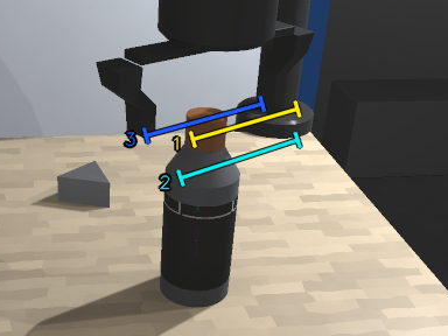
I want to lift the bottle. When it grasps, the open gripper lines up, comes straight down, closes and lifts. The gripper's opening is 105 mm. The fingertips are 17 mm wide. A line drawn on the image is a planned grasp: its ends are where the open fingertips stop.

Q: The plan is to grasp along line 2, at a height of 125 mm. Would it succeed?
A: No.
